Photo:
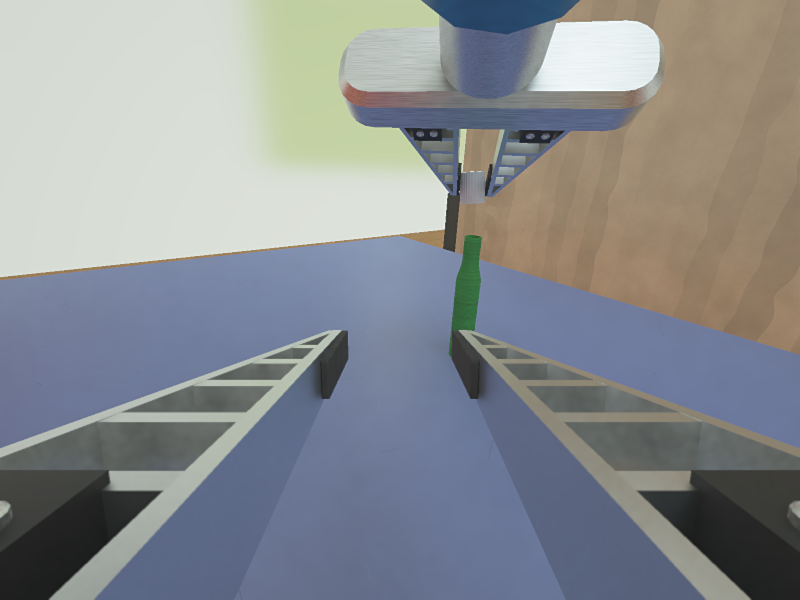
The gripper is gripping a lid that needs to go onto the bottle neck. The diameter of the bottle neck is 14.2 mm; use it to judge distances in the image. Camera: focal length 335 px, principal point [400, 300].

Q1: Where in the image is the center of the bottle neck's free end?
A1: [473, 236]

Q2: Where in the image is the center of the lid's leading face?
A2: [472, 202]

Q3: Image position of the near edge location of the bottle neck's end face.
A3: [473, 238]

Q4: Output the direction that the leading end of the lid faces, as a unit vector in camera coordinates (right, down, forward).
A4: [0.06, 0.93, 0.36]

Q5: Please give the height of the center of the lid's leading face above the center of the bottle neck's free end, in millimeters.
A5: 25.7

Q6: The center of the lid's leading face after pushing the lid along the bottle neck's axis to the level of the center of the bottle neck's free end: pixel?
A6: [469, 233]

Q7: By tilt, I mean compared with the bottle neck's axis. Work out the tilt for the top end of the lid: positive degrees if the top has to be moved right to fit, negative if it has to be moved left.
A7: +6°

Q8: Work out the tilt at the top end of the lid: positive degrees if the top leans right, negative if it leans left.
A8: -6°

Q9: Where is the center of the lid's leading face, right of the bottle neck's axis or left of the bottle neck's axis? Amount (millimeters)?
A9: 3.9 mm left

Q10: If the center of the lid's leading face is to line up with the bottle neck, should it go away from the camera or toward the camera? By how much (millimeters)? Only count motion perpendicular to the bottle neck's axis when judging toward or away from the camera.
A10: Unclear from this view: somewhere between 18.0 mm toward and 1.0 mm away. I'd look again from closer, or from another side.
